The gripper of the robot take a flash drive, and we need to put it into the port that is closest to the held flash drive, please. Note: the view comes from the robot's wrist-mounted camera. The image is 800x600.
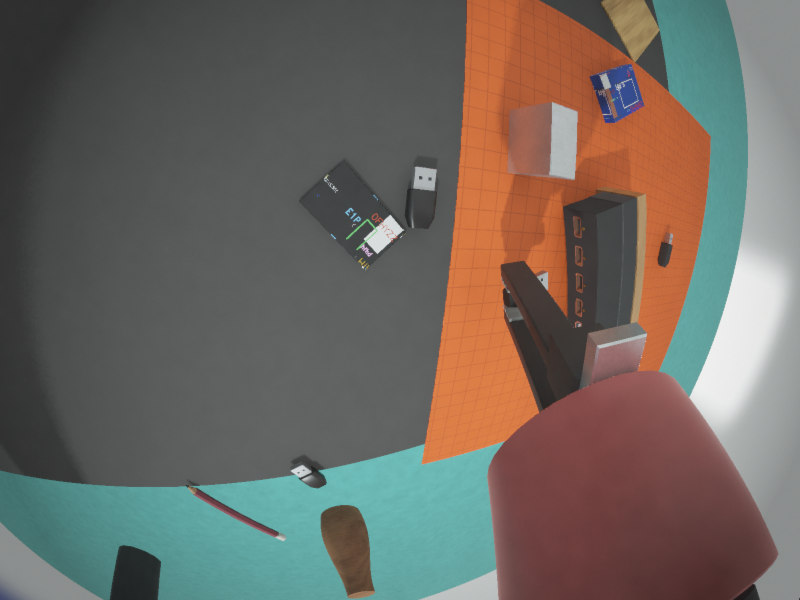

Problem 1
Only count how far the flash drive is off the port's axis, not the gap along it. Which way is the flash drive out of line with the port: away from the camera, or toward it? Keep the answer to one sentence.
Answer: It is out of line toward the camera.

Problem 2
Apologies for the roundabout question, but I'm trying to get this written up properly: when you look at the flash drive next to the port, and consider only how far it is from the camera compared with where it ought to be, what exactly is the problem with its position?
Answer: It's too close to the camera

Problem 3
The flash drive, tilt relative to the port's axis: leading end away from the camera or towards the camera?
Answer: Away

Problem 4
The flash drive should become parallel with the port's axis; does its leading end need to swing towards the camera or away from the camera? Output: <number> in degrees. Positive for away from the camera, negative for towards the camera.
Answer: -6

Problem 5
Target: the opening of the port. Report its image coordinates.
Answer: (578, 256)

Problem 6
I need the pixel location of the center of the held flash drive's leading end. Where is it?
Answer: (545, 279)

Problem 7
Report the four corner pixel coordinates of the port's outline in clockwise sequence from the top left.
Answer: (575, 246), (581, 248), (581, 265), (576, 263)

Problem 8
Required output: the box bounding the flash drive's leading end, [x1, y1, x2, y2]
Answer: [542, 269, 548, 289]

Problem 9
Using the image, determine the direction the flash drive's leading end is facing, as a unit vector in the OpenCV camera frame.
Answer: [0.90, -0.34, 0.26]

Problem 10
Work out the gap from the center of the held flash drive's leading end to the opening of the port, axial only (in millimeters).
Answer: 38.3

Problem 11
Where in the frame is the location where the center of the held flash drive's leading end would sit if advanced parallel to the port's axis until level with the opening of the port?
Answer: (585, 260)

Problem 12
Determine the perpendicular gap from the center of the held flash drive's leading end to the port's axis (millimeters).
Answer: 6.2
